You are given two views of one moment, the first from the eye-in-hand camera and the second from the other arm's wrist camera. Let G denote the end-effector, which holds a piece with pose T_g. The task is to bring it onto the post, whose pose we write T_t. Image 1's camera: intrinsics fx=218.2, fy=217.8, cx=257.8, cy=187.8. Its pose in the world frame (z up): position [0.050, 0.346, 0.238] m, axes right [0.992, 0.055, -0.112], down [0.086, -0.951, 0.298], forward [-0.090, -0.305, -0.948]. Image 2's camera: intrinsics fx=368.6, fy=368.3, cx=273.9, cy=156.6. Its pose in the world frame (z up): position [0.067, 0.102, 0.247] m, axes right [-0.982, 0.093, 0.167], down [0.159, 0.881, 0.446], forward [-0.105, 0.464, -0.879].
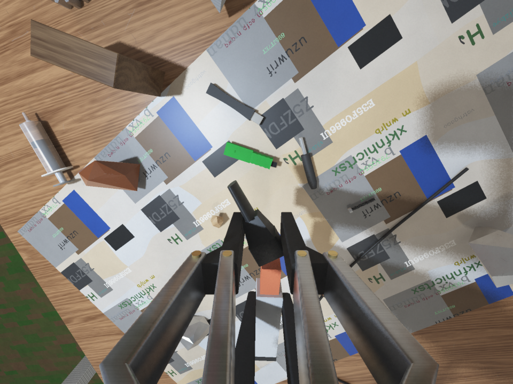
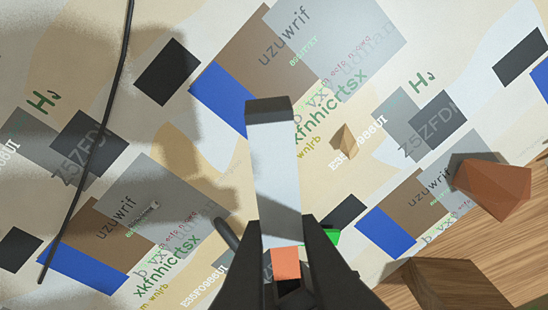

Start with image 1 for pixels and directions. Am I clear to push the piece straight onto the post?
Not yet. Tilt the piece's rear end 32° to the right and 5° toward the viewer, pivoting on its leading end. Then slide it straight on.

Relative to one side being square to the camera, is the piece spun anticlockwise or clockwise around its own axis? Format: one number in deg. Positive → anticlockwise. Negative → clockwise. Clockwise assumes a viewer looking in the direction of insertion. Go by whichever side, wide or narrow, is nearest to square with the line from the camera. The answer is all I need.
-13

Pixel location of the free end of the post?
(271, 262)

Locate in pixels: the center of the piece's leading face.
(271, 253)

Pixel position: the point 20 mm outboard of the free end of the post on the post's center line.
(273, 239)

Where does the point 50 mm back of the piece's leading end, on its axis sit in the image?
(237, 193)

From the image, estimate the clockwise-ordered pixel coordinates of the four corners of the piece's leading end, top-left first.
(259, 252), (283, 241), (286, 255), (258, 267)

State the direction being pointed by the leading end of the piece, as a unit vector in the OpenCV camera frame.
[0.47, 0.86, 0.18]

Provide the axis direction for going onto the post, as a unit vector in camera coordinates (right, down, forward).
[-0.05, 0.94, 0.35]

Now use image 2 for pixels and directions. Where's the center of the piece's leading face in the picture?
(287, 281)

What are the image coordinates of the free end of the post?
(286, 269)

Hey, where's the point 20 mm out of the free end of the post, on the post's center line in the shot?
(289, 297)

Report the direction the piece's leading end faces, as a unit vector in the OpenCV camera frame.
[-0.59, -0.65, -0.48]

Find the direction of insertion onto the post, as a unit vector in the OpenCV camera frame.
[-0.10, -0.90, -0.42]

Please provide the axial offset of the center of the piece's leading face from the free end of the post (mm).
8.2 mm

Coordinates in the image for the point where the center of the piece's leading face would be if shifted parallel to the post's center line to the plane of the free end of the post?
(286, 270)

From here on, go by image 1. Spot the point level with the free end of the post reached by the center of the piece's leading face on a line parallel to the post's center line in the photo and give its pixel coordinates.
(271, 263)
